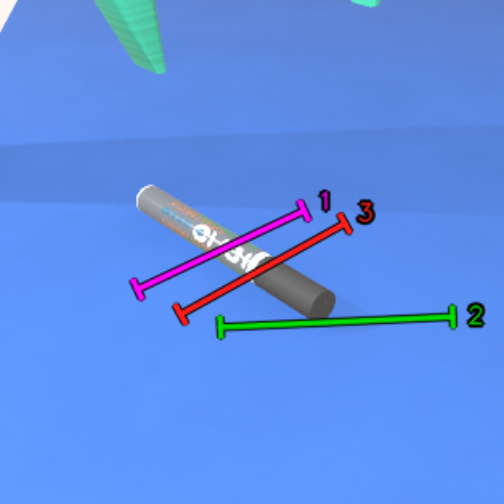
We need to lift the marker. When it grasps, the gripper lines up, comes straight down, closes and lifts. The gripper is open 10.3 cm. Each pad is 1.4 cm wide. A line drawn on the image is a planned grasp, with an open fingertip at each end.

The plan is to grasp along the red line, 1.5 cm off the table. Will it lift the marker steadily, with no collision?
No.
